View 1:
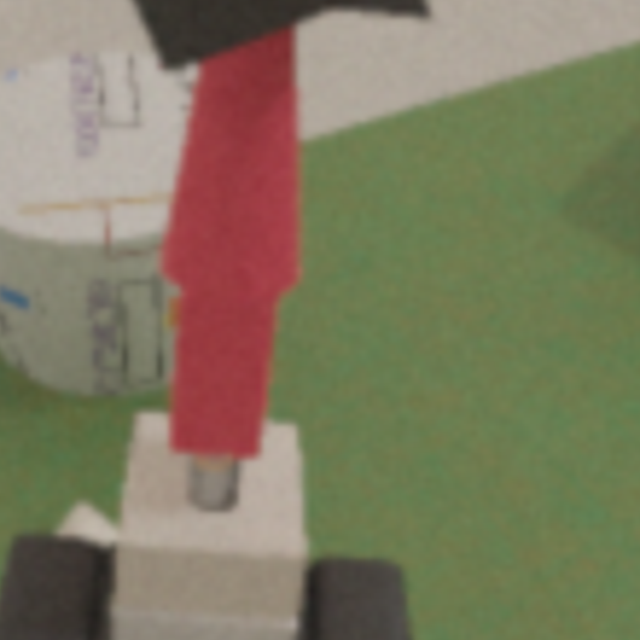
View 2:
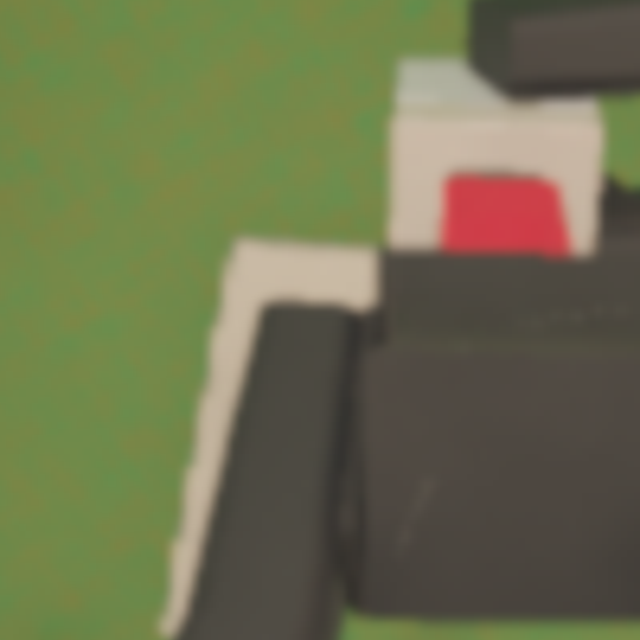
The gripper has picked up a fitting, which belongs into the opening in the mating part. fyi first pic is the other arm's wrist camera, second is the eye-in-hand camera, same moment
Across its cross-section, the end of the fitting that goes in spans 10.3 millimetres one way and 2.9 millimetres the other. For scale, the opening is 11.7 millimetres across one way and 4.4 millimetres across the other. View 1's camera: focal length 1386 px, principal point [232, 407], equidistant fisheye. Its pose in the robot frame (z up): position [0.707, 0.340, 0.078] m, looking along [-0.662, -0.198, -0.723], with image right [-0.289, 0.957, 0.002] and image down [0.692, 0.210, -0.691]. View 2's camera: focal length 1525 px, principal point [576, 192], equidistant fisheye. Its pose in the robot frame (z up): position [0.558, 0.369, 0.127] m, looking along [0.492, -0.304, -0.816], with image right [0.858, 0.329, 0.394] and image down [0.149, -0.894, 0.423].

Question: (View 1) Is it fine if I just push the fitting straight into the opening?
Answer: Yes. It's lined up and straight, so push it straight in.

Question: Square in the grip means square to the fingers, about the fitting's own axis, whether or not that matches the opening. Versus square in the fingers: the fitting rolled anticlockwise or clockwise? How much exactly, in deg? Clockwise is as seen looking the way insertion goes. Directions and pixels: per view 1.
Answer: 0°
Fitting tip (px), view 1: [210, 476]
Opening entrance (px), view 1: [214, 476]
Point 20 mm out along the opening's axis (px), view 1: [234, 259]
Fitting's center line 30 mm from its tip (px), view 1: [241, 139]
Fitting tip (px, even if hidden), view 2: [498, 193]
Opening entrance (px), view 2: [495, 189]
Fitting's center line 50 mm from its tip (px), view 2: [521, 421]
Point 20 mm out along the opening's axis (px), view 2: [501, 263]
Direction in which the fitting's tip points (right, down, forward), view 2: [-0.08, -0.36, 0.93]
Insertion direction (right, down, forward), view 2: [-0.08, -0.36, 0.93]
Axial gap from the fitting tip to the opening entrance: 0.2 mm
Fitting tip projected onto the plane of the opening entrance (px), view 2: [498, 192]
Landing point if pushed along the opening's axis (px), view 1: [210, 478]
